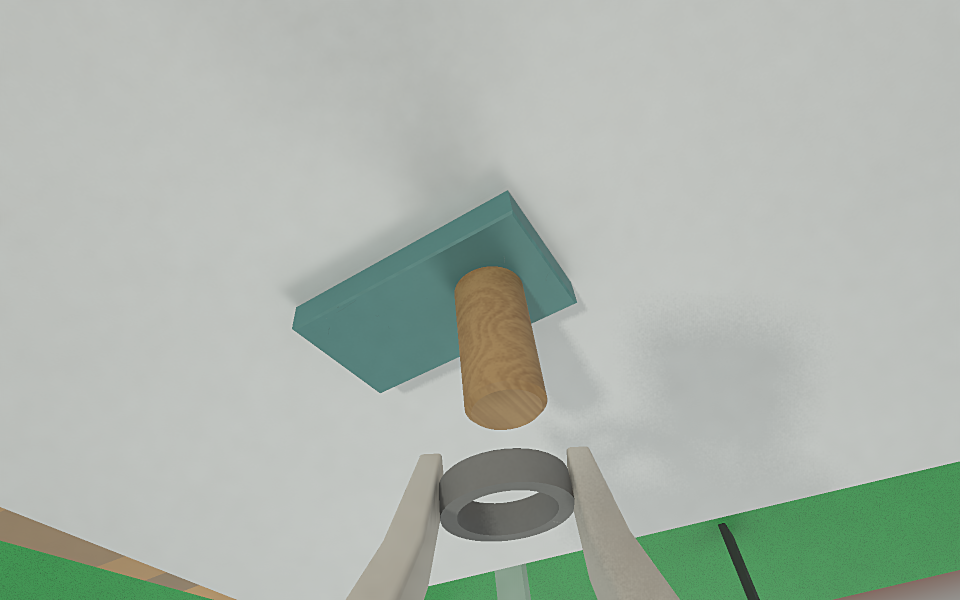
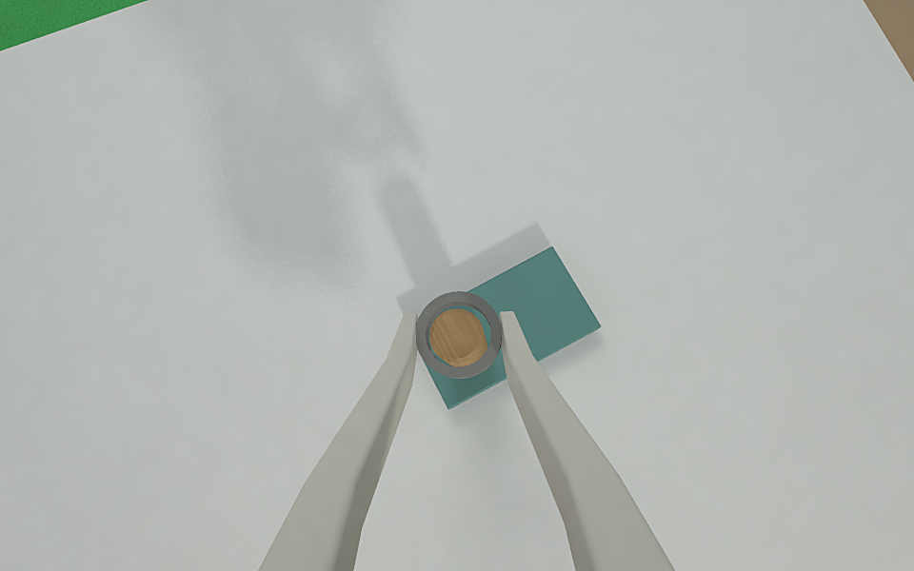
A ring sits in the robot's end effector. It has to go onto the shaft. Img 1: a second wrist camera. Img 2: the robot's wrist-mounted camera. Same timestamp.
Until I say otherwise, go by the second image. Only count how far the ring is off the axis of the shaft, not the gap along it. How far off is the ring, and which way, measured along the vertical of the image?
3 mm toward the bottom
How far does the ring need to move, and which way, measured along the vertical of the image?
3 mm toward the top
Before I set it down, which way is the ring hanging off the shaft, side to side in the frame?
Right
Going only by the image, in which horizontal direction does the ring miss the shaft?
Rightward
